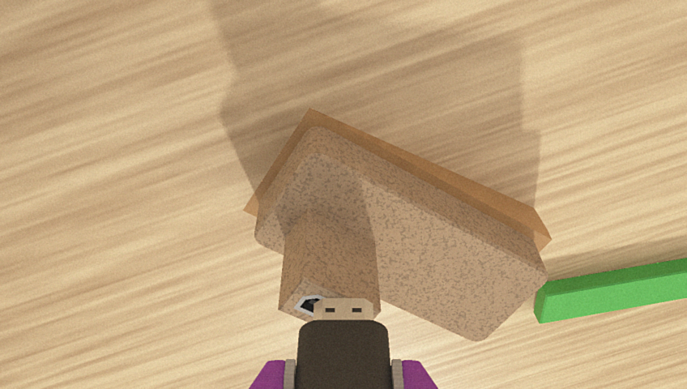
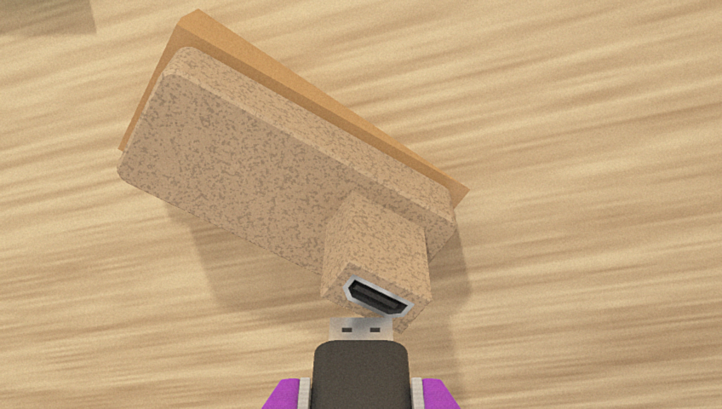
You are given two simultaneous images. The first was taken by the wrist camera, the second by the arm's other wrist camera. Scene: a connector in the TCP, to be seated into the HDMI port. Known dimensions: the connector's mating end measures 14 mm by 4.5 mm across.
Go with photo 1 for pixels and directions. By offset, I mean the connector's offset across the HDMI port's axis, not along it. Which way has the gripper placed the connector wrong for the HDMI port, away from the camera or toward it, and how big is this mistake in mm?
Toward the camera, 5.1 mm.
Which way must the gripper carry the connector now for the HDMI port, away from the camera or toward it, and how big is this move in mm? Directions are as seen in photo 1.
Away from the camera, 5.1 mm.
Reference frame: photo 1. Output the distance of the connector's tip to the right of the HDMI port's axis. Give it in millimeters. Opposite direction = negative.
3.4
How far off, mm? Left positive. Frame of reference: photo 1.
-3.4 mm
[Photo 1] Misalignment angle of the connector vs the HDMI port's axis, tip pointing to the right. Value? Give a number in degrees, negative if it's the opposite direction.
1
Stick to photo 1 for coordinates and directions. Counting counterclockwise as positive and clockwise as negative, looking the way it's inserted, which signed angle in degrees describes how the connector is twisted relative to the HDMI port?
32°
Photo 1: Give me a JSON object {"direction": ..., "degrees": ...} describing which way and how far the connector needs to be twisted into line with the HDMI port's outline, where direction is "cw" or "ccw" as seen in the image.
{"direction": "cw", "degrees": 32}
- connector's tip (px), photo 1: (343, 304)
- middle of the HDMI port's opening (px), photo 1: (329, 311)
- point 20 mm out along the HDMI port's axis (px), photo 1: (329, 376)
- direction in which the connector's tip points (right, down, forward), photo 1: [0.00, -0.56, 0.83]
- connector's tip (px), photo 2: (361, 323)
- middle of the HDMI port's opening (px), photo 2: (376, 299)
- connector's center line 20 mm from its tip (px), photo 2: (361, 393)
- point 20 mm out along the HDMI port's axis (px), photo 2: (376, 365)
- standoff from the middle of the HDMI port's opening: 2.7 mm
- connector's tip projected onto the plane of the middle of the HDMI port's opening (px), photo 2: (361, 315)
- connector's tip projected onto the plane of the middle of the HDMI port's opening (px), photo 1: (343, 296)
